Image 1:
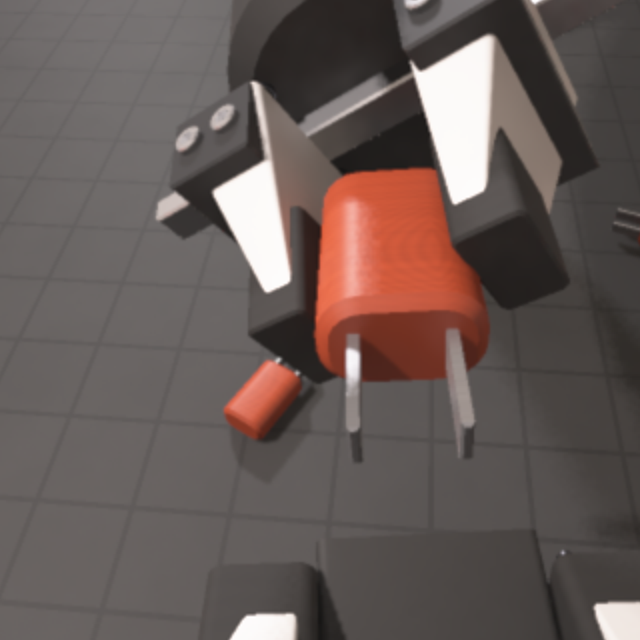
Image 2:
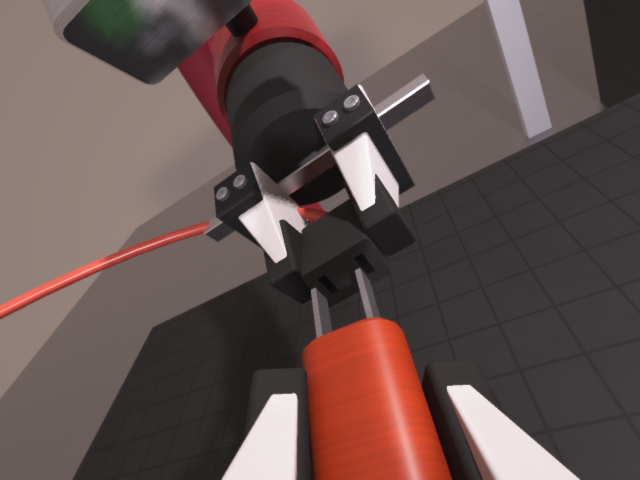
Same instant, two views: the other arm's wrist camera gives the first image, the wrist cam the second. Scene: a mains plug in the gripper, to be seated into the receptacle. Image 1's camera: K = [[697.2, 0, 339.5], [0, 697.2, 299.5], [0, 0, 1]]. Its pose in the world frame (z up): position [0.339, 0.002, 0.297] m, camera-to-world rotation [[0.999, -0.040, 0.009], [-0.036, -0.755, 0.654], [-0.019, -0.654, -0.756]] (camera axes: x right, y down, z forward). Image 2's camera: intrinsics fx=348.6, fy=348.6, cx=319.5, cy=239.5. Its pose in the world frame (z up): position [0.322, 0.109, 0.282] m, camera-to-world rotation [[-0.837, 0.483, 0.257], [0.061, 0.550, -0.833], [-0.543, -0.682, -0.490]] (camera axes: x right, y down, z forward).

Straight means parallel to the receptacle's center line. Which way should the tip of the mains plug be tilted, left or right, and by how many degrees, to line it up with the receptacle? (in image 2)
Right, 2 degrees
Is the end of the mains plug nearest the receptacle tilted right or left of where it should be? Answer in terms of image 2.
left
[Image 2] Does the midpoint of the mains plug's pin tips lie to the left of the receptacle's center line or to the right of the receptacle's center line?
left
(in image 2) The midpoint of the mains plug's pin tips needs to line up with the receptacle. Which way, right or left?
right
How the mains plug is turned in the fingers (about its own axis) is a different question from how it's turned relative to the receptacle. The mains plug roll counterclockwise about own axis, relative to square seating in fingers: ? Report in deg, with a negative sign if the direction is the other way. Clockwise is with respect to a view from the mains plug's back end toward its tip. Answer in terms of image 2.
28
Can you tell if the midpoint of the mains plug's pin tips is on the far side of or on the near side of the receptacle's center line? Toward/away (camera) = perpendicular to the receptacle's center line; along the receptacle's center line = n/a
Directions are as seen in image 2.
near side
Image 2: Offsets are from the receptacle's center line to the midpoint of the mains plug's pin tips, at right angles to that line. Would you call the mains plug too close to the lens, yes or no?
Yes
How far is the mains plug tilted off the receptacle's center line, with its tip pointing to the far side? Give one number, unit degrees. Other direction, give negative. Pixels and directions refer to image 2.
-14
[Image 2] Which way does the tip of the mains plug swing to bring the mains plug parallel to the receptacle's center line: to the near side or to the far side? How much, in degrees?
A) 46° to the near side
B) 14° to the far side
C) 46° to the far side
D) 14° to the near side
B
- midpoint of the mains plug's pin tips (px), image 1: (410, 445)
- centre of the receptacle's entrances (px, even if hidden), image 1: (420, 557)
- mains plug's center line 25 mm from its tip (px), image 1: (399, 305)
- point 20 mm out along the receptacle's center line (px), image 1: (400, 397)
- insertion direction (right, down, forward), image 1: [0.05, 0.79, -0.61]
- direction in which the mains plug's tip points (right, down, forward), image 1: [-0.02, 0.63, -0.78]
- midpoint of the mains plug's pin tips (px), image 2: (340, 284)
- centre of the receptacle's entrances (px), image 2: (346, 275)
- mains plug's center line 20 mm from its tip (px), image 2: (354, 355)
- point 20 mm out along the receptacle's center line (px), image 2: (355, 323)
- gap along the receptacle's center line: 11 mm
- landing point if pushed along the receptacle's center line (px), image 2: (336, 261)
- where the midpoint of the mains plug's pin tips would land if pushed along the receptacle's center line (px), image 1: (422, 539)
